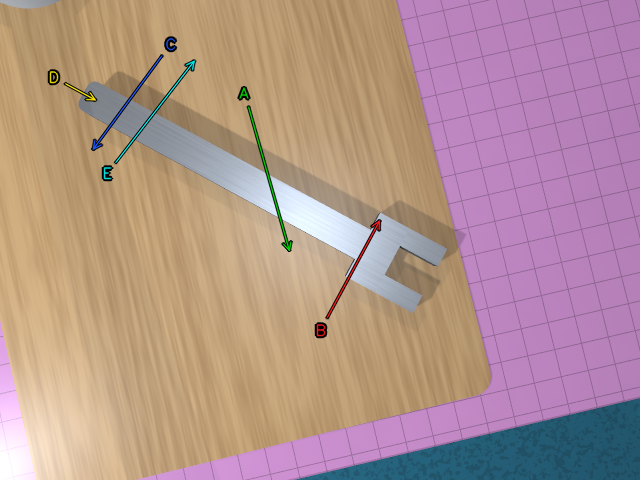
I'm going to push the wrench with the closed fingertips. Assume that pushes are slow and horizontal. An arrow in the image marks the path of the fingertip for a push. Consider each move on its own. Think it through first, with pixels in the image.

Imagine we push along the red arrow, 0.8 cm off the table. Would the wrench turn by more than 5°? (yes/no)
Center of mass: [272, 196]
Path: [327, 317] to [379, 221]
Looking along the push, its line passes 6.9 cm right of the center of mass.
Pushing on the right turns it counterclockwise.
Answer: yes

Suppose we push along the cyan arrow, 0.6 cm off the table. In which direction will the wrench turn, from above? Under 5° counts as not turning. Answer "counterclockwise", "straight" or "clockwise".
Center of mass: [272, 196]
Path: [115, 162] to [194, 61]
Looking along the push, its line passes 9.6 cm left of the center of mass.
Pushing on the left turns it clockwise.
Answer: clockwise
